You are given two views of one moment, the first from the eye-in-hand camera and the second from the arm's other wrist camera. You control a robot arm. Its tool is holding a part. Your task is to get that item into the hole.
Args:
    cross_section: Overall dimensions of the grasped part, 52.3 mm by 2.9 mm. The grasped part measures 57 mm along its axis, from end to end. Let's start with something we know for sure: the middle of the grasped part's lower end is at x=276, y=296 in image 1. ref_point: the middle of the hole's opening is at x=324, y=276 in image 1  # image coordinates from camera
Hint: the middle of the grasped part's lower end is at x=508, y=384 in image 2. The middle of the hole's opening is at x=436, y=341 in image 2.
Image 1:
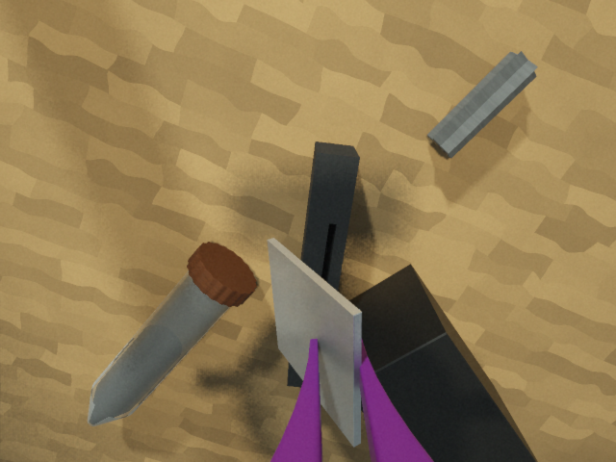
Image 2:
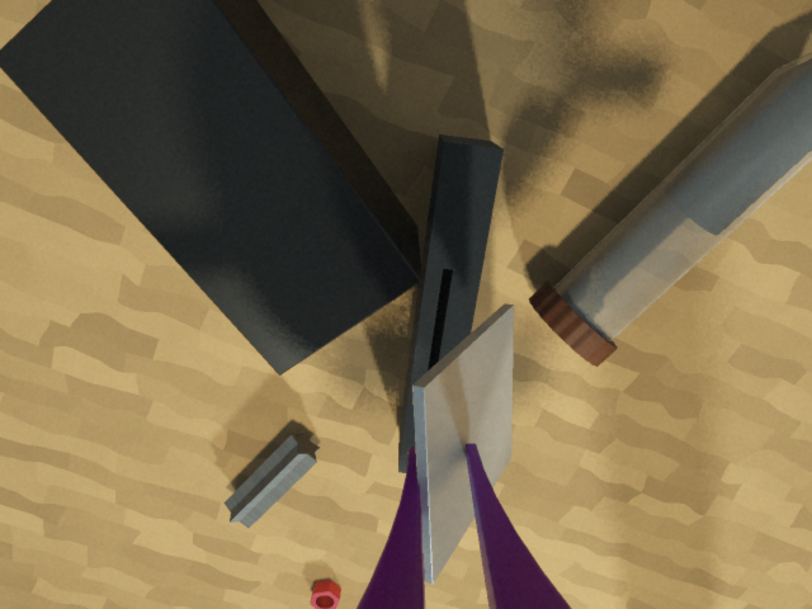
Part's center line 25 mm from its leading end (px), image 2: x=477, y=423
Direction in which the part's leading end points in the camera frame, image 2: [0.48, -0.31, 0.82]
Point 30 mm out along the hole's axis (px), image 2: x=442, y=386
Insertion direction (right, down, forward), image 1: [-0.01, -0.38, 0.92]
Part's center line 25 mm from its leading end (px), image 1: x=305, y=328
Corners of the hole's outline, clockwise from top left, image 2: x=443, y=268, x=453, y=269, x=431, y=407, x=422, y=406
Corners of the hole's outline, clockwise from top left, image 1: x=329, y=223, x=336, y=224, x=321, y=325, x=314, y=324

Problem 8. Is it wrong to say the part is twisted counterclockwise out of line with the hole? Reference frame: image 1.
No

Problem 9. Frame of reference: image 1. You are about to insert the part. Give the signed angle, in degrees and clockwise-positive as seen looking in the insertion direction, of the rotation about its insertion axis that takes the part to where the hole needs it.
+10°

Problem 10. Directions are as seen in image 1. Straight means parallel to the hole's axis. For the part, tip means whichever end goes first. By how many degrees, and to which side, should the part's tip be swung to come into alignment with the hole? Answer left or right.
29 degrees, right
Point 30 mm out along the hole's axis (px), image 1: x=327, y=312

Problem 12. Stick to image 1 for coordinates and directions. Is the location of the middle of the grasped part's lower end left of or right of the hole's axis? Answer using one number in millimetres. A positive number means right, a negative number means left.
-20.9

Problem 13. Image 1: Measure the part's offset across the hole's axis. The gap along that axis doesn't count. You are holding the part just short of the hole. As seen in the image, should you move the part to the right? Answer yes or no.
Yes
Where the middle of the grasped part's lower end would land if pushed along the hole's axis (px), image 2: x=496, y=350

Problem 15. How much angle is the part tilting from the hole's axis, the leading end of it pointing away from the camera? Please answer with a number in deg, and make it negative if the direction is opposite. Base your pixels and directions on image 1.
-1
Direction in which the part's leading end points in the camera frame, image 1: [-0.50, -0.35, 0.79]

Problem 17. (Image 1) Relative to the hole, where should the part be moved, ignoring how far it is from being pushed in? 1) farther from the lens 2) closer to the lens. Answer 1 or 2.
1

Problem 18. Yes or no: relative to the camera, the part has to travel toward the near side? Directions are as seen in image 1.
No
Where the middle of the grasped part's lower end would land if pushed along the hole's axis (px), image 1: x=279, y=270

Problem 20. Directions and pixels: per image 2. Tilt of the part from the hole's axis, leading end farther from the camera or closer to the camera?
Farther

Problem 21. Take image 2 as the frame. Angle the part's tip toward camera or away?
toward
